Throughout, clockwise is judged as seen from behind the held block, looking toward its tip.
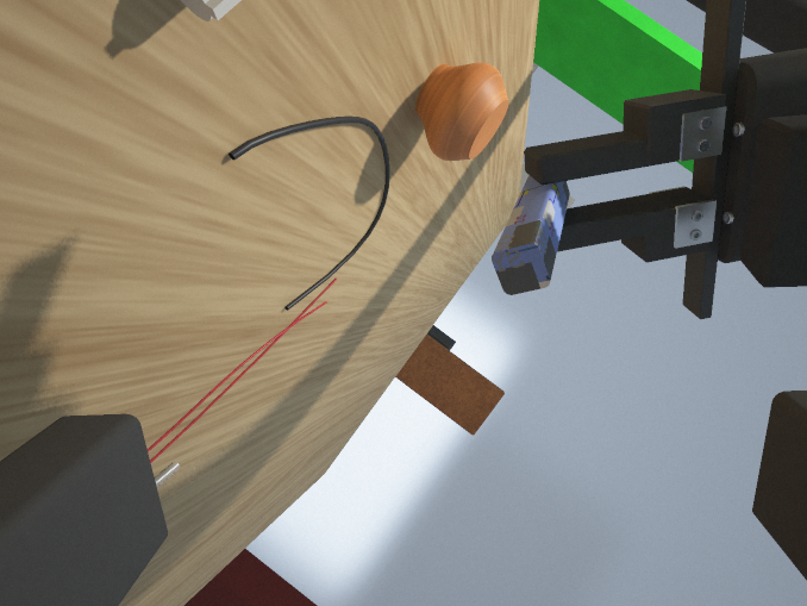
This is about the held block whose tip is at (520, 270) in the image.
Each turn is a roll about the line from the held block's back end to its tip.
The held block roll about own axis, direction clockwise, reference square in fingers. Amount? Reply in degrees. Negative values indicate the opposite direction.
+14
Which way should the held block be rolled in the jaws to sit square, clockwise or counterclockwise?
counterclockwise
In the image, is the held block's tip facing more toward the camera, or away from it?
toward
